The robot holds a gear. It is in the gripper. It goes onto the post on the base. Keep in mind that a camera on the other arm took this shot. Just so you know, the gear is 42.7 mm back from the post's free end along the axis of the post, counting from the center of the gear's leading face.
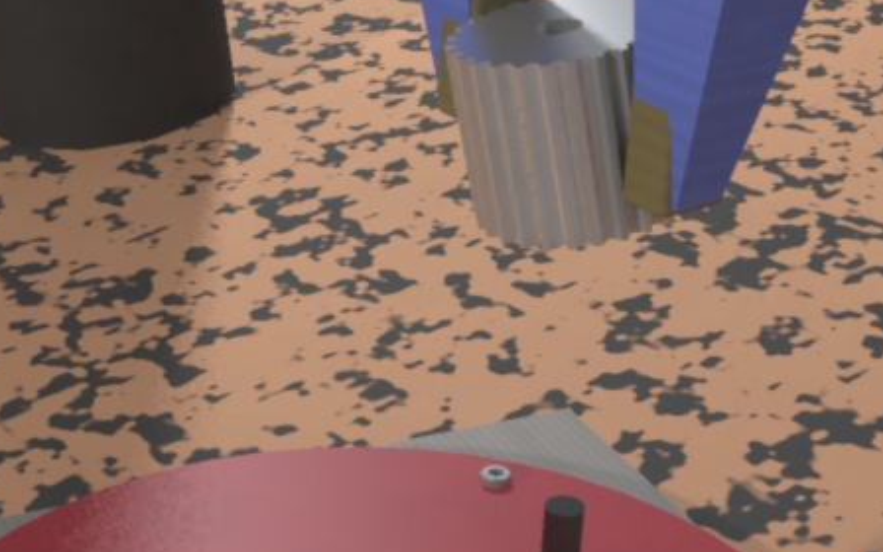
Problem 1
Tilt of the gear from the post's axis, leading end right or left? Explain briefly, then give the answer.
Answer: Leading end at (585, 201)
20 mm back along its center line: (561, 43)
If it were straight, that would be at (600, 40)
The difference has a component of 37.8 px left
At about 8.71 px/mm, that's 37.8 / 8.71 = 4.3 mm
Its rear end leans asin(4.3 / 20) = 12° that way, so its leading end points right
So: right

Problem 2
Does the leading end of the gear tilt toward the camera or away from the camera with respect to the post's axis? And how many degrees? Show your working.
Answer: If it were straight, the gear would be seen about 69° from end-on
It's seen about 67° from end-on
Its rear end leans 69 - 67 = 2° toward the camera, so its leading end points away from the camera
So: away, 2°
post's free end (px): (564, 505)
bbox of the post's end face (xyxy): [544, 495, 585, 516]
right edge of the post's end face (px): (585, 507)
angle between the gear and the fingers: 13°
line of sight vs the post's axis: 59°
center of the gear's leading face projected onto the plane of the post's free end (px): (558, 510)
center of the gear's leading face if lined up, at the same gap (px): (592, 198)
